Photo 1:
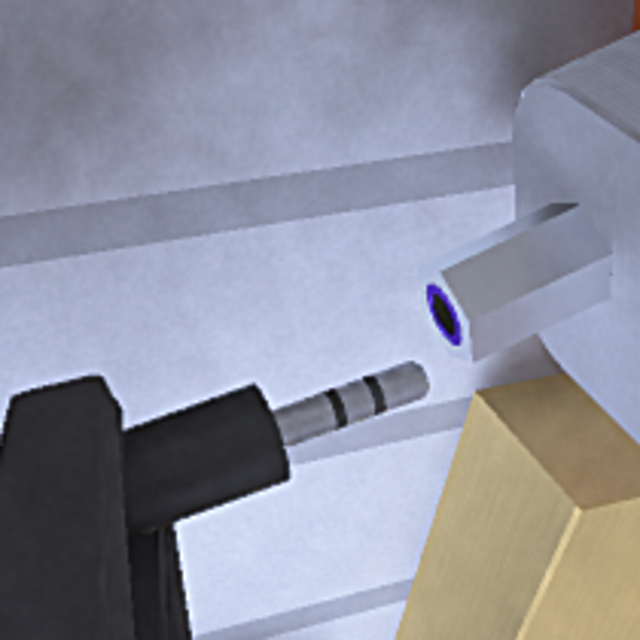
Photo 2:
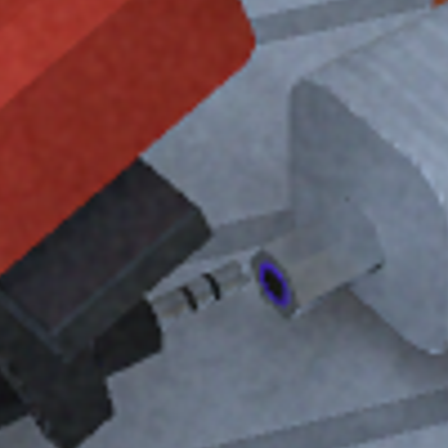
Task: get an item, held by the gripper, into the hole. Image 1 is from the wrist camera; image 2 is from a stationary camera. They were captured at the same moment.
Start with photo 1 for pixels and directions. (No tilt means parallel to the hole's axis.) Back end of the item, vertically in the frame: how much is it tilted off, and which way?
5°, up
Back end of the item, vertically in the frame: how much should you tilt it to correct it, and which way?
5°, down
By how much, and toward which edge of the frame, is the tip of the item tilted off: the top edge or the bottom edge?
5° toward the bottom edge
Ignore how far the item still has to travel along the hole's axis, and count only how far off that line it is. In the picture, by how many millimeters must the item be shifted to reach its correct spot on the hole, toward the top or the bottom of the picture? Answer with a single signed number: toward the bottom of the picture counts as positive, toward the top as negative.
-4 mm
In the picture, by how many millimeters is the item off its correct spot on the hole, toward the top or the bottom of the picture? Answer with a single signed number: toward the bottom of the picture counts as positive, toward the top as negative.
+4 mm
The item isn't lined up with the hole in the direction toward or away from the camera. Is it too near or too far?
Too near
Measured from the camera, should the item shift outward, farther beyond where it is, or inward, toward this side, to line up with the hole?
Outward
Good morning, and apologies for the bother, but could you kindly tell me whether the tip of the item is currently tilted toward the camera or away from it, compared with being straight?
Away
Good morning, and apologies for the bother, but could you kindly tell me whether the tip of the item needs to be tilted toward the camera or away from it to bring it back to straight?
Toward
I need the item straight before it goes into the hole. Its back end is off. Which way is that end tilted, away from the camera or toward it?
Toward the camera.
